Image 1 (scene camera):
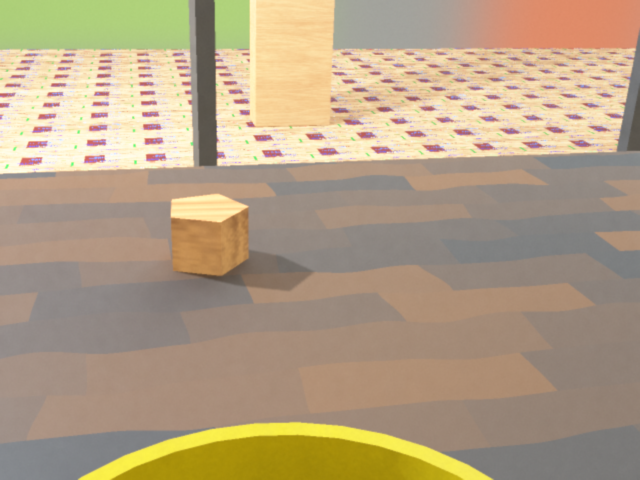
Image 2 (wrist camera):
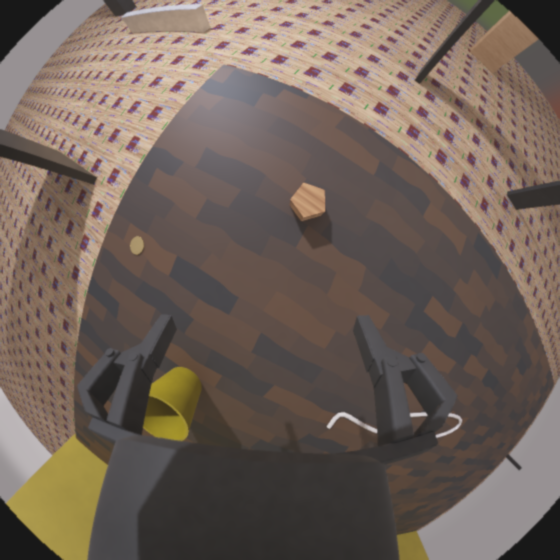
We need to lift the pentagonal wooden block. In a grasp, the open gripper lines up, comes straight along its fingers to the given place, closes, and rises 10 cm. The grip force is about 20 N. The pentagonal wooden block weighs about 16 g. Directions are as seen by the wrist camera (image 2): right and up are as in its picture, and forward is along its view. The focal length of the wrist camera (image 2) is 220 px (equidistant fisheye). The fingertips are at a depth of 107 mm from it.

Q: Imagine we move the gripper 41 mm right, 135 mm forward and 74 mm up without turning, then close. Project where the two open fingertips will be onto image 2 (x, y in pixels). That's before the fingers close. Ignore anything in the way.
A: (266, 233) and (348, 234)

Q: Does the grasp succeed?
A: No

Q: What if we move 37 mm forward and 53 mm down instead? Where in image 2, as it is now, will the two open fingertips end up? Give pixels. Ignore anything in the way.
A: (203, 381) and (332, 383)

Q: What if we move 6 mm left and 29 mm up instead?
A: (163, 268) and (344, 266)

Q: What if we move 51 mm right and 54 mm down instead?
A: (269, 416) and (418, 399)

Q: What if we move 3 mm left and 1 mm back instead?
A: (169, 322) and (350, 323)
